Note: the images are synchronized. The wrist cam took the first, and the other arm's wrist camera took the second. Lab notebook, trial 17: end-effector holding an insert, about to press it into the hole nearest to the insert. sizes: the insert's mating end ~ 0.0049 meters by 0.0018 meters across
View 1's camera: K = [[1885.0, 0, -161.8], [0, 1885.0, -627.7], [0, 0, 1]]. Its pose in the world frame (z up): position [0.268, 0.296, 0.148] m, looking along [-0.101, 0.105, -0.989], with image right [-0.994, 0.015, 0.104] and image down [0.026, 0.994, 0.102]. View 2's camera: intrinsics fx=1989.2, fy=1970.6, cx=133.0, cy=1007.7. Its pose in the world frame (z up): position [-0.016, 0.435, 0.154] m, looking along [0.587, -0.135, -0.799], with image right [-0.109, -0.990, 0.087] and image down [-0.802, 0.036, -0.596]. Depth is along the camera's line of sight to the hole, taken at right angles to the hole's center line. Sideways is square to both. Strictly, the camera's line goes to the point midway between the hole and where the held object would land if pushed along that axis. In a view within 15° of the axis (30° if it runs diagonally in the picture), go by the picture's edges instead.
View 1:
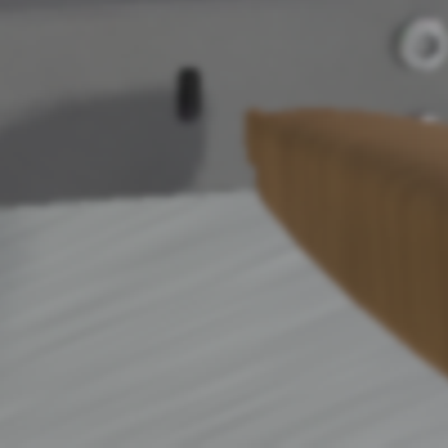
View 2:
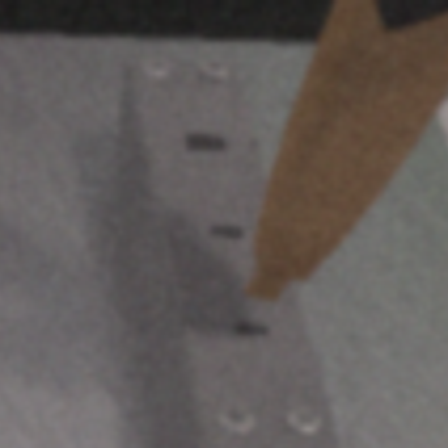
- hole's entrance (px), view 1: (188, 95)
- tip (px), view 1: (253, 136)
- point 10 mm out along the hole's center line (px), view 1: (222, 151)
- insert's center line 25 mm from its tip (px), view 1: (421, 222)
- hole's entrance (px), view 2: (250, 329)
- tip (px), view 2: (261, 295)
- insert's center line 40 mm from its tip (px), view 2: (390, 51)
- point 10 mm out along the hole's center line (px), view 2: (260, 266)
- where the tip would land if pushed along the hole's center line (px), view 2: (253, 344)
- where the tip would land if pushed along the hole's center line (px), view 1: (225, 93)
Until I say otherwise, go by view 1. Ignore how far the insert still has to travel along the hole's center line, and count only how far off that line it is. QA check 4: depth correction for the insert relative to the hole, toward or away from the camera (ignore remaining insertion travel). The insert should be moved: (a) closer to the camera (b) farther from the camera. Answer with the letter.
a
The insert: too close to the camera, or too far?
Too far
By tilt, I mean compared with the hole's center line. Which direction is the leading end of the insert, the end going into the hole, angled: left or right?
left
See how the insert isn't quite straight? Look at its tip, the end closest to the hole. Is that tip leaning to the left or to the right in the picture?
Left
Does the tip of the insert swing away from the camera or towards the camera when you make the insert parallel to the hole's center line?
towards
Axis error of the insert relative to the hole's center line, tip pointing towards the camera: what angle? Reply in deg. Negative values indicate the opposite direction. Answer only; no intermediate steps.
-6
